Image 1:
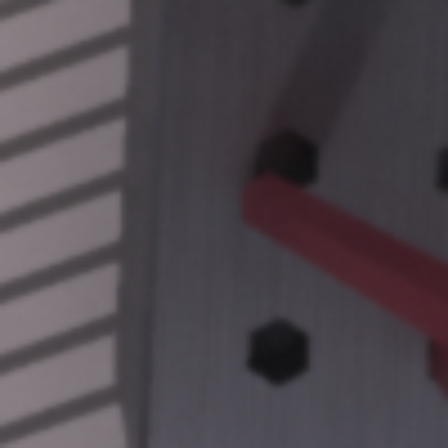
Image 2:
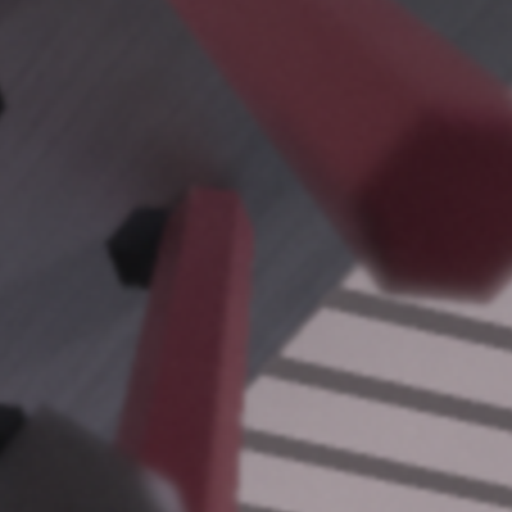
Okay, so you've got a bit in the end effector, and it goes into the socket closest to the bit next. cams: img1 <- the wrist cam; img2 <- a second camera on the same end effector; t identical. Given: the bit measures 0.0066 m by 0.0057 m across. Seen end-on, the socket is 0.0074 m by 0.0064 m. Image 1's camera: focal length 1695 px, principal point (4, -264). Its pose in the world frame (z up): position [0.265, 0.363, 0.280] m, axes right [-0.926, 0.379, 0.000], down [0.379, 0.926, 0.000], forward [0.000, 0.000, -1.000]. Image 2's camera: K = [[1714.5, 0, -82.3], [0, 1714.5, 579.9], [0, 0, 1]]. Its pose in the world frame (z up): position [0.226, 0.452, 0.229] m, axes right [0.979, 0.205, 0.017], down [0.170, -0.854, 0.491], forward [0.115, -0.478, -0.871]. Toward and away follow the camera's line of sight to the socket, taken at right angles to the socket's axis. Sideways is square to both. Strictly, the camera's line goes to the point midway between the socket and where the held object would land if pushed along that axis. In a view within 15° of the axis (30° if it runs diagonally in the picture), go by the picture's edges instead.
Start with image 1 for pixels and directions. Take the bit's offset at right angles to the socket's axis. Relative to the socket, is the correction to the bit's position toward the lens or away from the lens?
Toward the lens
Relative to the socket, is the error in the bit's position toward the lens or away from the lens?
Away from the lens
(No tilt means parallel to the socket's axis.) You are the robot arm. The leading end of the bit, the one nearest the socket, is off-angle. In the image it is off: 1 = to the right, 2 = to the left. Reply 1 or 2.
2
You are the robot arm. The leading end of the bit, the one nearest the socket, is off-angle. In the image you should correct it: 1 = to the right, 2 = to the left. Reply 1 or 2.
1
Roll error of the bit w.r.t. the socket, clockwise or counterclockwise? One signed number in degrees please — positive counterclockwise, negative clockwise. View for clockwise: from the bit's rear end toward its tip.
3
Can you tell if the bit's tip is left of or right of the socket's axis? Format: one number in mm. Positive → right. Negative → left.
-4.0
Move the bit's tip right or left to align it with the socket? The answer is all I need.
Right
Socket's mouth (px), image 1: (287, 162)
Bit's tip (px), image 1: (266, 203)
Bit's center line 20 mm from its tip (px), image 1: (342, 245)
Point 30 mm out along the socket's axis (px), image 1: (345, 250)
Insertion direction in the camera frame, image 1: [0.00, 0.00, 1.00]
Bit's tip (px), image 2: (210, 225)
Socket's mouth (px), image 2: (152, 249)
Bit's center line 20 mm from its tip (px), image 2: (198, 305)
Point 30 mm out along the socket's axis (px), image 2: (220, 408)
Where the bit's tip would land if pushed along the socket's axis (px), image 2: (208, 222)
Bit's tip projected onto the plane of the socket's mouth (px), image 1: (265, 201)
